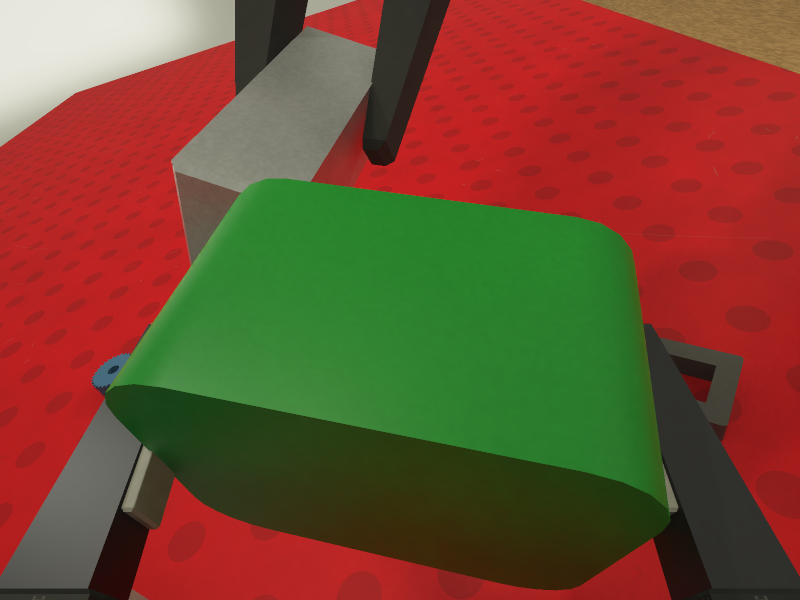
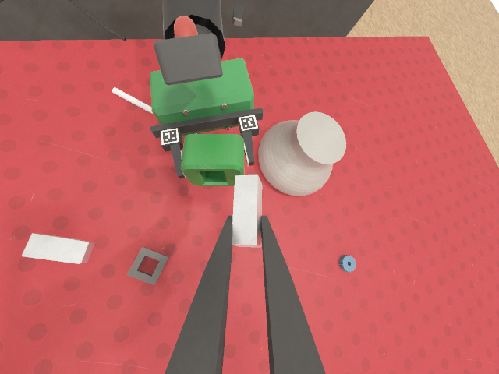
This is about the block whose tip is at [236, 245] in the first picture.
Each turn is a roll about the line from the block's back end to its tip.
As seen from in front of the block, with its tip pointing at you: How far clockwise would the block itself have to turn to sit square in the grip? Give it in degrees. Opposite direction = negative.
-12

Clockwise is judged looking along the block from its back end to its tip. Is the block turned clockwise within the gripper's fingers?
no
